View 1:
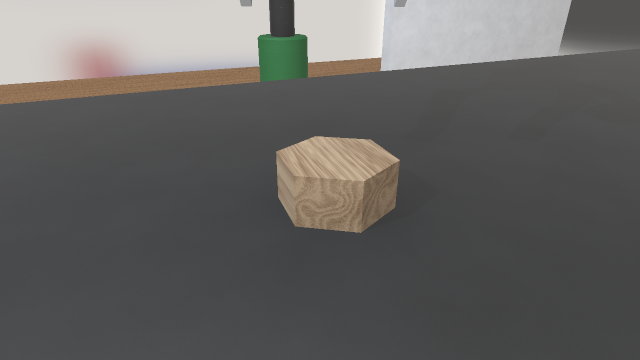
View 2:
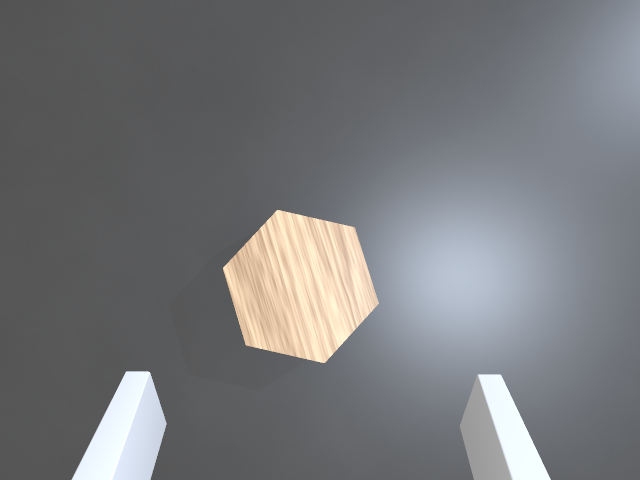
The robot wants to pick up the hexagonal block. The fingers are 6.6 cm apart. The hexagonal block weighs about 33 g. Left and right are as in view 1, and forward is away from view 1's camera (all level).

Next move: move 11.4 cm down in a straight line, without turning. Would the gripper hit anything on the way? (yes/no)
yes
